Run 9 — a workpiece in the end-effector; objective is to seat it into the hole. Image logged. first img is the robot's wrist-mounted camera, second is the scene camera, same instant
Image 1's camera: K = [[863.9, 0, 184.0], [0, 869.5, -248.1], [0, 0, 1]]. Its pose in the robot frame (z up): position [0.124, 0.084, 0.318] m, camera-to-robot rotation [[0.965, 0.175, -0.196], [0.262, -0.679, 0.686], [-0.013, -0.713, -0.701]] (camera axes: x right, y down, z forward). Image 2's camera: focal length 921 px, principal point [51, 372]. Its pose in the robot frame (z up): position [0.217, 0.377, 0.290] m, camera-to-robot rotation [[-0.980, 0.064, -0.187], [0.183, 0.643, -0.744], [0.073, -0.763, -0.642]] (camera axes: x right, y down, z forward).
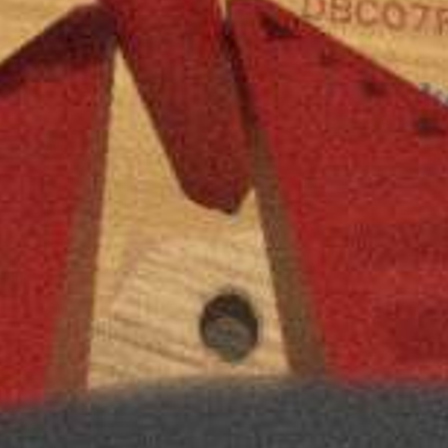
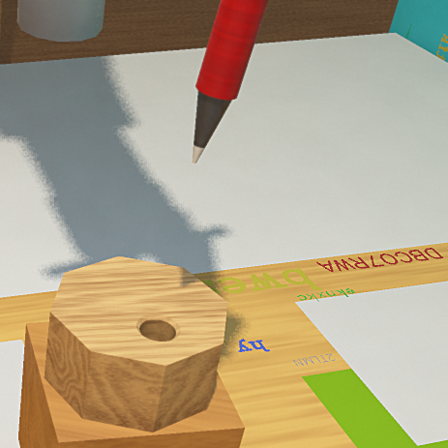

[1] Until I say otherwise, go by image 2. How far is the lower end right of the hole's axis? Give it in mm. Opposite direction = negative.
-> 2
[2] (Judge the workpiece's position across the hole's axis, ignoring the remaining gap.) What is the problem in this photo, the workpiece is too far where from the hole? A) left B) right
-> B
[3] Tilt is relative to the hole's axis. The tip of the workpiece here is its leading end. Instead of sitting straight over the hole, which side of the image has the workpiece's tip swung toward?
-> Left
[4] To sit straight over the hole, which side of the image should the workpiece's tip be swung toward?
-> Right
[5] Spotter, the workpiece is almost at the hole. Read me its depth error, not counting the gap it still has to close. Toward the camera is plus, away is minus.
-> +1 mm
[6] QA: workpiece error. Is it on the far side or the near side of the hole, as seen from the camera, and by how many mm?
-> Near side, 1 mm
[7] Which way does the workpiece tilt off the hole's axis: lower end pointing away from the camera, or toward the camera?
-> toward
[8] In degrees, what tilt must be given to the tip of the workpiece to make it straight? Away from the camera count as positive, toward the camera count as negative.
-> +5°
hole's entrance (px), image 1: [228, 325]
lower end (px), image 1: [234, 214]
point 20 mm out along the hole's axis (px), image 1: [231, 300]
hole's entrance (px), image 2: [158, 327]
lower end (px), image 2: [194, 162]
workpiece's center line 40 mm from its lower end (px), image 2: [235, 31]
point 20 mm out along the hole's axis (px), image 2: [167, 280]
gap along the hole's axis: 65 mm
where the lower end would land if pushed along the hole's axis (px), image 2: [162, 330]
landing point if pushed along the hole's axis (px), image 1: [226, 315]
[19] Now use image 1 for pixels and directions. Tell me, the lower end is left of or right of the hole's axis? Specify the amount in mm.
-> left, 1 mm
